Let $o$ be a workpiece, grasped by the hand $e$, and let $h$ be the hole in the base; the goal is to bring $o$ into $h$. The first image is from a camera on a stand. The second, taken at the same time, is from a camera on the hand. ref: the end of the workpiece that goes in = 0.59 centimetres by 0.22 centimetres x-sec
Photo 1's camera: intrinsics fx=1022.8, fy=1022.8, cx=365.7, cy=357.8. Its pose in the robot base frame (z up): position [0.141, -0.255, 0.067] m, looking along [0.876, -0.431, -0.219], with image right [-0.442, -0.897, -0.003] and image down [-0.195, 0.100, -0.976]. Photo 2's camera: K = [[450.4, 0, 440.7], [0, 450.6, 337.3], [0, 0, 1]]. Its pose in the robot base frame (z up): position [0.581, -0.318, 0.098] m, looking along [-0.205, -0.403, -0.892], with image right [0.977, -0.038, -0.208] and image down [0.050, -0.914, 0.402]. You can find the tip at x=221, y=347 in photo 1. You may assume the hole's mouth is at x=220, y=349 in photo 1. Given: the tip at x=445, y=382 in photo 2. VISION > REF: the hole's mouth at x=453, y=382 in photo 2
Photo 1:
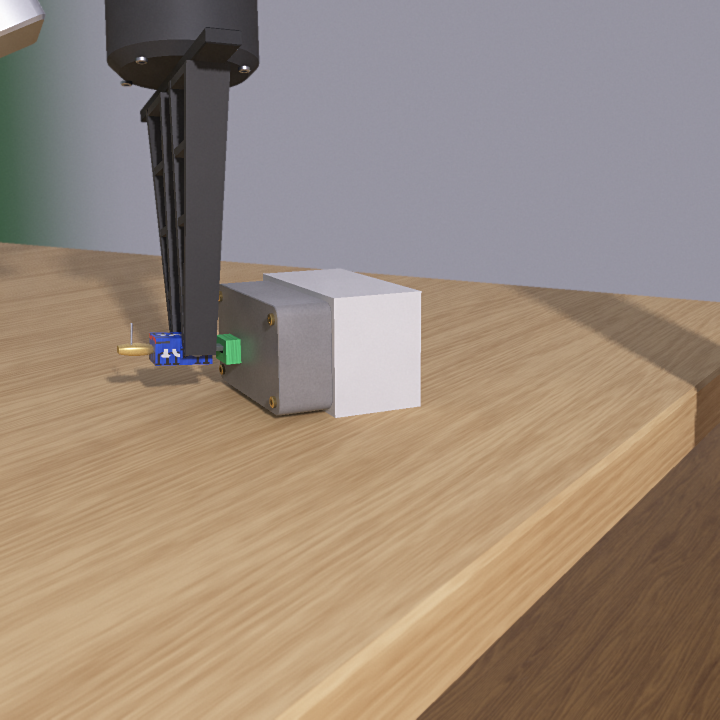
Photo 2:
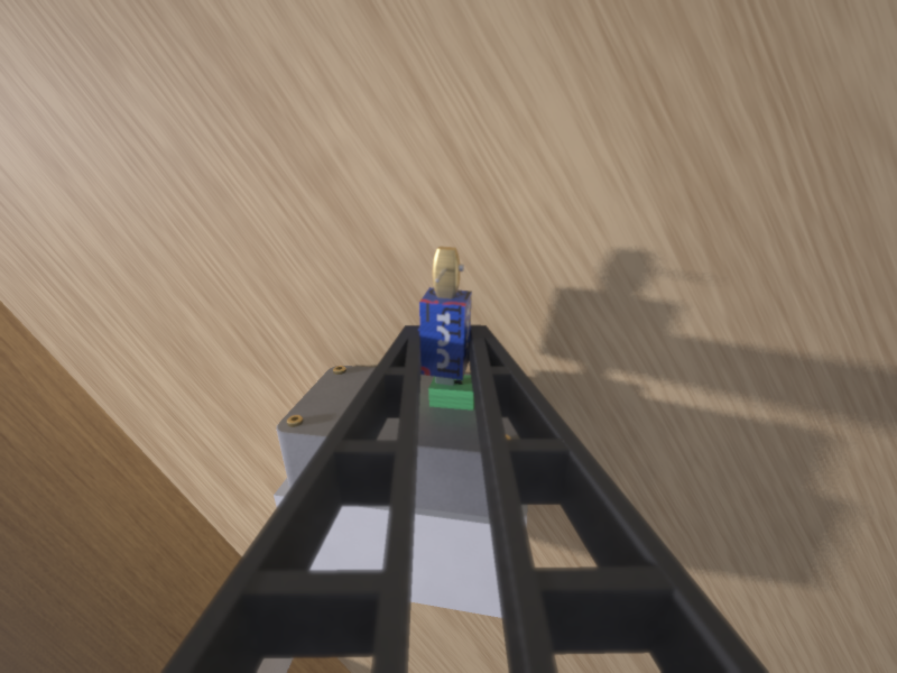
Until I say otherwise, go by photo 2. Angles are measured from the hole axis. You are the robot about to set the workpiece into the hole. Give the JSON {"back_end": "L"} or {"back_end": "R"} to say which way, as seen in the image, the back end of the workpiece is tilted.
{"back_end": "R"}
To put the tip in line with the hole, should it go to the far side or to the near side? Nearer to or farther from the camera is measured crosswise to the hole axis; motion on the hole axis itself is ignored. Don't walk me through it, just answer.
Far side
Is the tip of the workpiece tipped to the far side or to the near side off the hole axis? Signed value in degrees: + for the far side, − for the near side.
4
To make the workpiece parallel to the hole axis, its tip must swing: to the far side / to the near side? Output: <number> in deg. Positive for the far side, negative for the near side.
-4
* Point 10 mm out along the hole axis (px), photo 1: x=198, y=351
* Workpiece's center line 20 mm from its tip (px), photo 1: x=175, y=348
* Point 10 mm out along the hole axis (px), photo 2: x=452, y=353
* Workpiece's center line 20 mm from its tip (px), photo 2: x=446, y=326
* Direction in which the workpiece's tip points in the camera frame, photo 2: [0.00, 0.88, 0.47]
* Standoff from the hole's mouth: 0.4 mm
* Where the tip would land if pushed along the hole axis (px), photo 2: x=445, y=383
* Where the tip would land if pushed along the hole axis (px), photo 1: x=222, y=347
